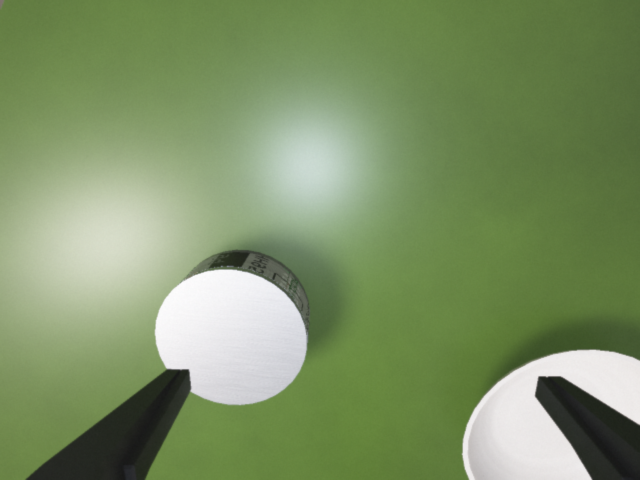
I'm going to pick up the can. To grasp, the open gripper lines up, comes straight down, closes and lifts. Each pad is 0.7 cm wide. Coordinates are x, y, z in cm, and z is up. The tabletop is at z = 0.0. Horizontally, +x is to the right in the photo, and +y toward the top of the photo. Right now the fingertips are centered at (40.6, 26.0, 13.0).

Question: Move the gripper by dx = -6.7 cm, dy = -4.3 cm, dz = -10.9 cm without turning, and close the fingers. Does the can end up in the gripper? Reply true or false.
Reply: true
